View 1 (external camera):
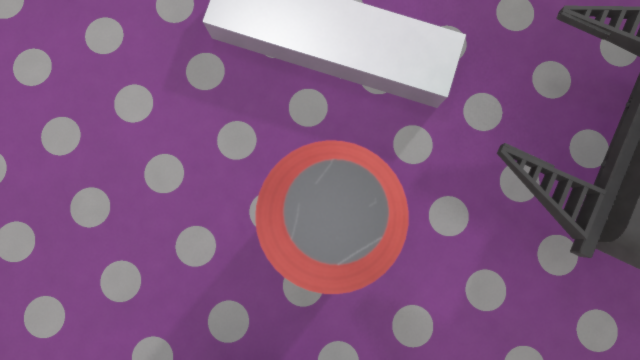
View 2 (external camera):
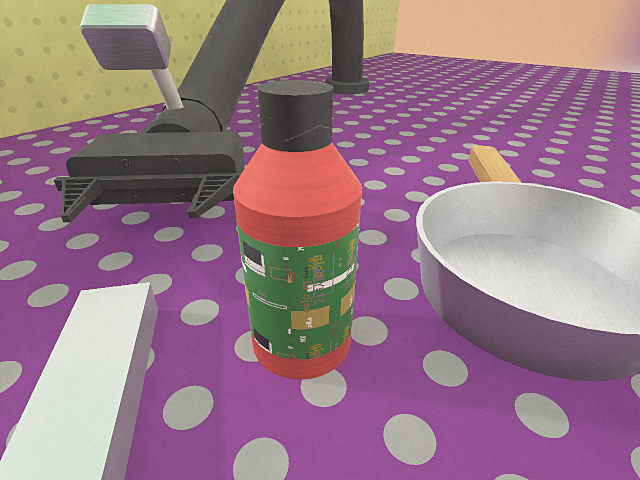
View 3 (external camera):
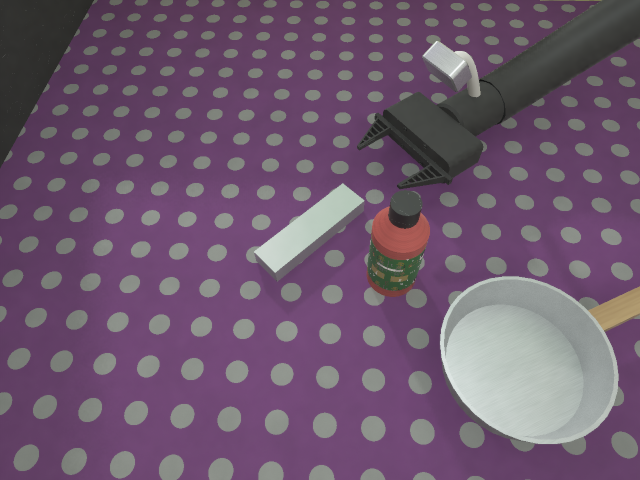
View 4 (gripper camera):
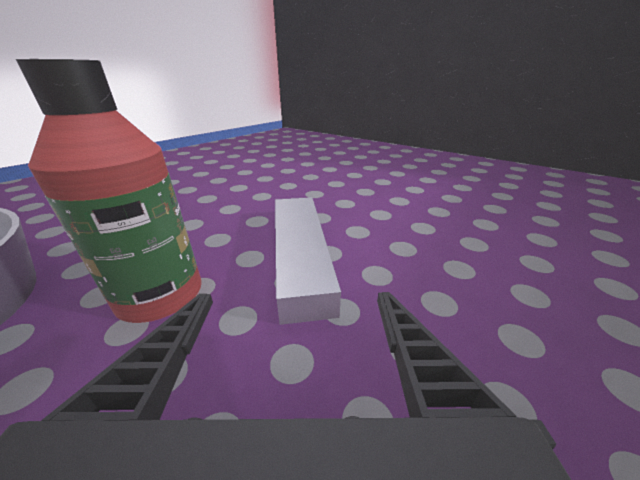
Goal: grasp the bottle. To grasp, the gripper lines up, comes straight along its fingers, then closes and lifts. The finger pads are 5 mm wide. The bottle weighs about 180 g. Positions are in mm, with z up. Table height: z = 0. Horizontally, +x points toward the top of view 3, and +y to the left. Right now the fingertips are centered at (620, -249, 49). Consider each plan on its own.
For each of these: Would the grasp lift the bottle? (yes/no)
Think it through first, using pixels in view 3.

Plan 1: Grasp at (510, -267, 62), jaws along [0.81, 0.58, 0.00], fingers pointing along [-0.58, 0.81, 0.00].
Open fingertips: (382, 219) and (426, 265)
Their height above the table: 62 mm
Way in: clear.
The fingers overlap it by 19 mm from their tips.
Width at the pads: 50 mm
Once gripped, the pads press on it about 20° from head-on.
Weight: about 180 g
Center of mass: (396, 248)
The pads can hold that.
Answer: yes

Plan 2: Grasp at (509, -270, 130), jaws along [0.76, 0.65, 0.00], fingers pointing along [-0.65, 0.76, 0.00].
Open fingertips: (389, 179) and (446, 225)
Their height above the table: 130 mm
Way in: clear.
The fingers overlap it by 5 mm from their tips.
They meet a corner or a slope.
That's too steep for friction to hold.
Answer: no

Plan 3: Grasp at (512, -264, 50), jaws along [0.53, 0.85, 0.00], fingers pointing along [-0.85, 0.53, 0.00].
Open fingertips: (370, 231) and (429, 261)
Their height above the table: 50 mm
Way in: clear.
The fingers overlap it by 20 mm from their tips.
Width at the pads: 51 mm
Once gripped, the pads press on it about 20° from head-on.
Weight: about 180 g
Center of mass: (396, 248)
The pads can hold that.
Answer: yes
